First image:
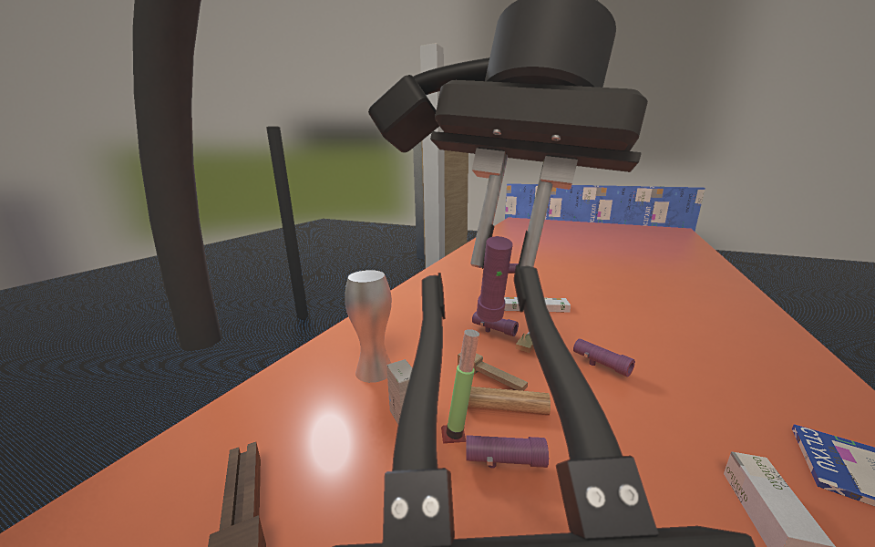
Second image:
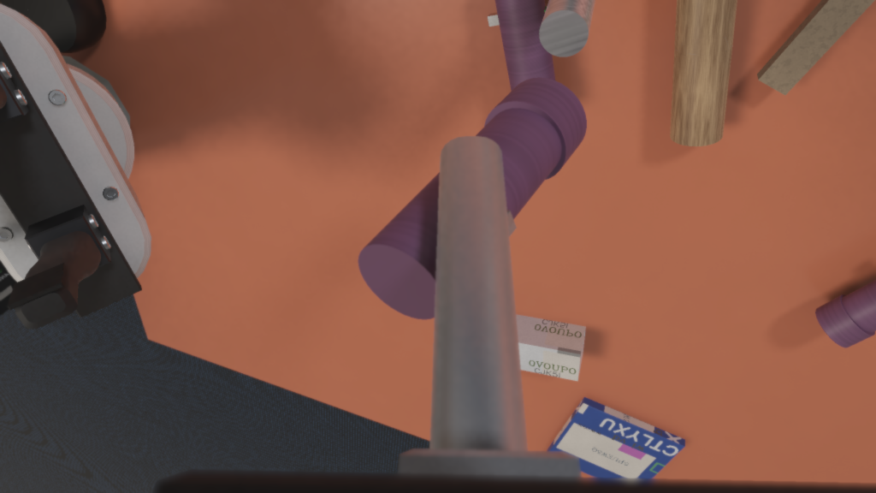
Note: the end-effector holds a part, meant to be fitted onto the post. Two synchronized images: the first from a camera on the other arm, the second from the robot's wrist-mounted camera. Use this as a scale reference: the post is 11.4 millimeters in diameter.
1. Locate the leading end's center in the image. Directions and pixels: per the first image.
[490, 313]
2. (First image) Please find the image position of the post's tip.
[471, 333]
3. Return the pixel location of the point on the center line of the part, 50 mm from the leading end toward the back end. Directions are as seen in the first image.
[498, 253]
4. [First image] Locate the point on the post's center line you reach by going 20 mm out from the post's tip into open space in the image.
[476, 308]
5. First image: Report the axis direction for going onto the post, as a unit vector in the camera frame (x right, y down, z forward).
[-0.12, 0.94, 0.31]
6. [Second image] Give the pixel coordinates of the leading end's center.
[546, 117]
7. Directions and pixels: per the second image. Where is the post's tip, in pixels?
[563, 34]
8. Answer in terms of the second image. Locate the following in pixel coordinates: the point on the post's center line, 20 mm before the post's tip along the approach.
[552, 76]
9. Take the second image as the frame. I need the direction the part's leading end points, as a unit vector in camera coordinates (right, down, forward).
[0.53, -0.61, 0.59]
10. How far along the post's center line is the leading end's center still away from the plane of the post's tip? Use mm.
19.3 mm
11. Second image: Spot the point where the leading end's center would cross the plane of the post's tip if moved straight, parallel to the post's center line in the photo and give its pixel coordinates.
[557, 75]
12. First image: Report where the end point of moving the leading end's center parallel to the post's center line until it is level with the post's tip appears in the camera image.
[485, 337]
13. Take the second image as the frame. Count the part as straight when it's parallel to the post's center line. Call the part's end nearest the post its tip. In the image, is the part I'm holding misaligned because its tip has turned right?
Yes
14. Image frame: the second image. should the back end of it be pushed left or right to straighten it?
right
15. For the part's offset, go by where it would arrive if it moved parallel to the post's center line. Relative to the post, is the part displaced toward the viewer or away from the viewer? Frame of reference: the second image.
Away from the viewer
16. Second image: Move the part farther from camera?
No
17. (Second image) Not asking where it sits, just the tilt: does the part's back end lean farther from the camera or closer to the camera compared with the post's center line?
farther
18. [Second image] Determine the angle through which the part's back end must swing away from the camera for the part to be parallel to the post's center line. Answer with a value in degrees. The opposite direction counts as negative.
-2
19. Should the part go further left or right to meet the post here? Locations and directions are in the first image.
left
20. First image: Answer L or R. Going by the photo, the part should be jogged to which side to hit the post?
L
